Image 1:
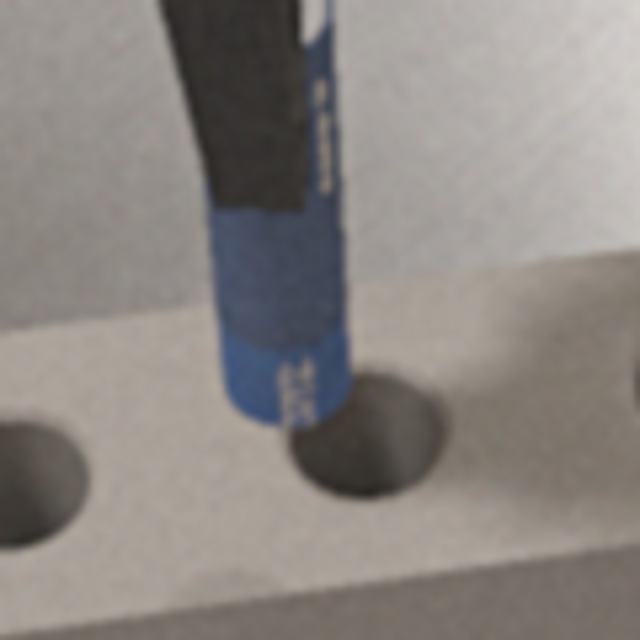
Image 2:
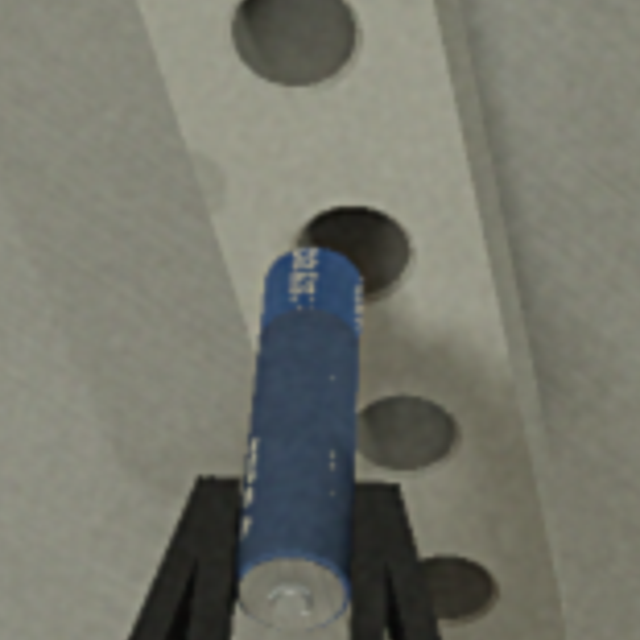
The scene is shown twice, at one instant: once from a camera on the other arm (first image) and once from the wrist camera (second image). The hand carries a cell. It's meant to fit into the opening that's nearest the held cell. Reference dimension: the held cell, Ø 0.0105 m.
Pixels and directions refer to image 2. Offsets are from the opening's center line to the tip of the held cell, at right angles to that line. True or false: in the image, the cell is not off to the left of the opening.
False
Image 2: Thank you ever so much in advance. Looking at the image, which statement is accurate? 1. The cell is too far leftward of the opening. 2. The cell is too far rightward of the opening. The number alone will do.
1
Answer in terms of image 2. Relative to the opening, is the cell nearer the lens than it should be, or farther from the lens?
Nearer
